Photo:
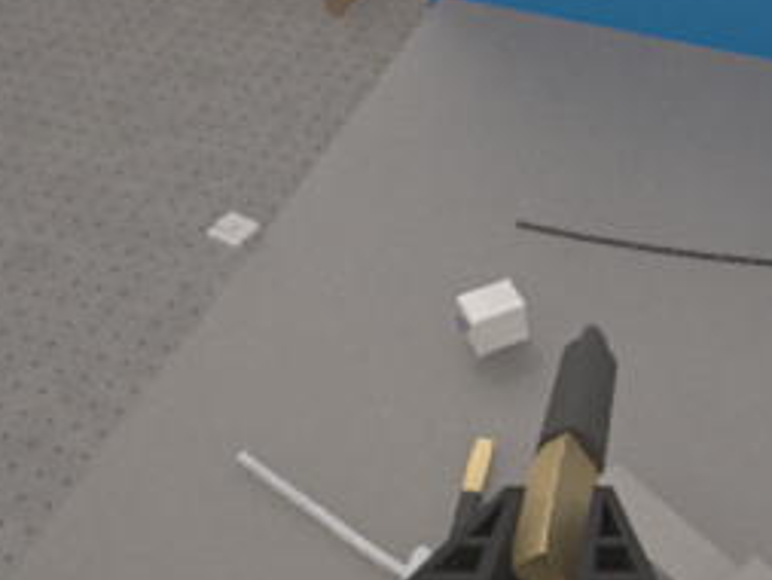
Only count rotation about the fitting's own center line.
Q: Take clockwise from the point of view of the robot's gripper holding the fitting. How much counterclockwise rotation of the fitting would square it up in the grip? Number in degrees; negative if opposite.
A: -32
